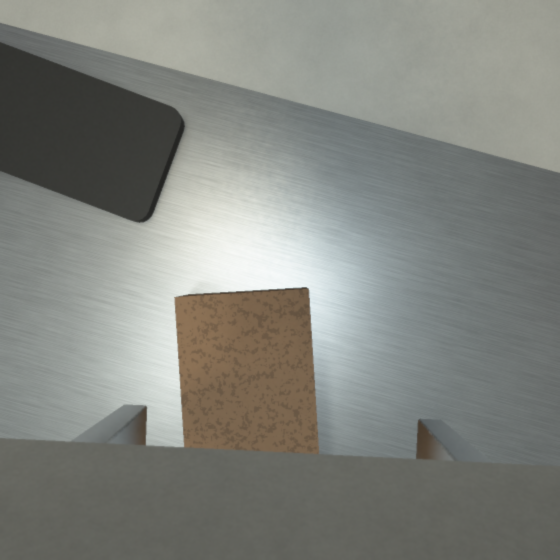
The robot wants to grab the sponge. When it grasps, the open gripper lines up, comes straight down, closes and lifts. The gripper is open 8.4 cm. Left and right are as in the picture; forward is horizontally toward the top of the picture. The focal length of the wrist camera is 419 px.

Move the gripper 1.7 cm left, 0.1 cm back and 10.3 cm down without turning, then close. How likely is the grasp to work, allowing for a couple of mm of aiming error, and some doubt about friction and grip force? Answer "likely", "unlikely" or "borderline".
likely

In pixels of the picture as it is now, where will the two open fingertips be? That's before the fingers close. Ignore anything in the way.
(178, 367) and (328, 374)
